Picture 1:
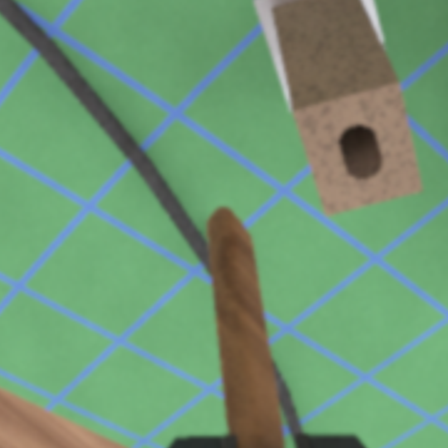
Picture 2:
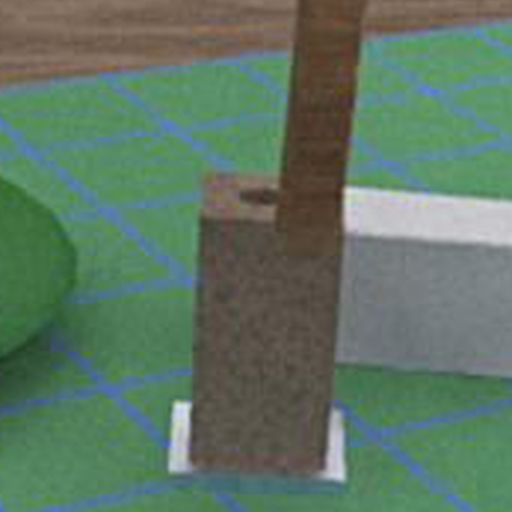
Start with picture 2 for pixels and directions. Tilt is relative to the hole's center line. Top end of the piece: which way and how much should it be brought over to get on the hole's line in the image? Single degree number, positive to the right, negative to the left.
-2.2°
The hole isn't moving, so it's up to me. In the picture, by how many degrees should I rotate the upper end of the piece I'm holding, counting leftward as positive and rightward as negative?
2.2°
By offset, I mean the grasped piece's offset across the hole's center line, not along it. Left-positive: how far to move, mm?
5 mm
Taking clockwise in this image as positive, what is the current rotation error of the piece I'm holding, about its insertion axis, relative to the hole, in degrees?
-15.9°
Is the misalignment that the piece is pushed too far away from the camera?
No
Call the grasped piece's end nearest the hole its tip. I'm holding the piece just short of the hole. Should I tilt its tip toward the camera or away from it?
Away from the camera.
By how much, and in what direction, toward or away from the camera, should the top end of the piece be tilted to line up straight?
2.2° toward the camera
